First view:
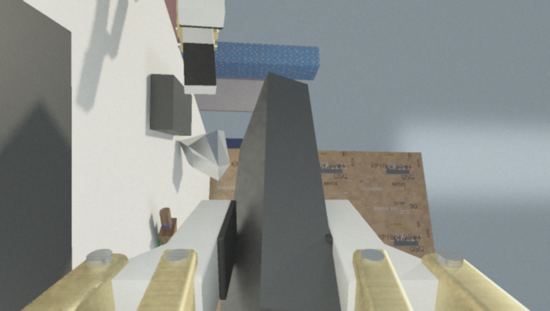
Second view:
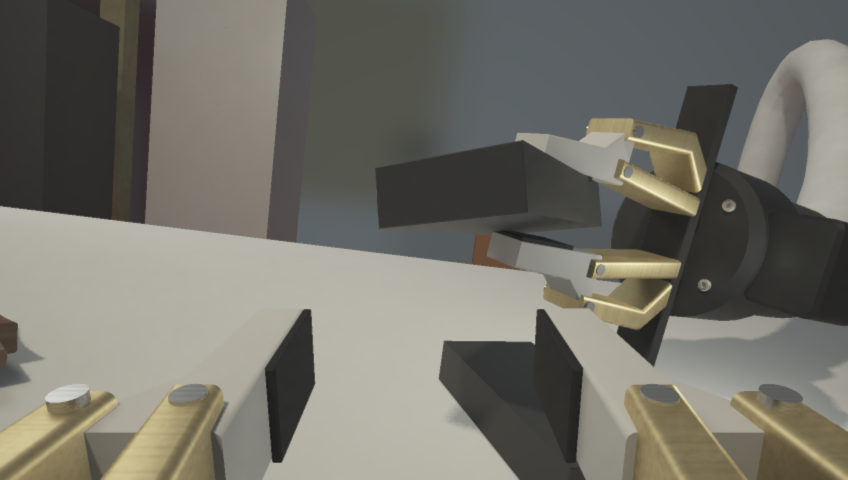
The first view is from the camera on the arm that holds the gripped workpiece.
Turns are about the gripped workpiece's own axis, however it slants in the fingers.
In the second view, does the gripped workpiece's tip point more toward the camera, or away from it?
Toward
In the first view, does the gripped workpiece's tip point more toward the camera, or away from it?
Away
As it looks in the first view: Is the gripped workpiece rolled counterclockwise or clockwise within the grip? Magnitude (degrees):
Clockwise, 19°
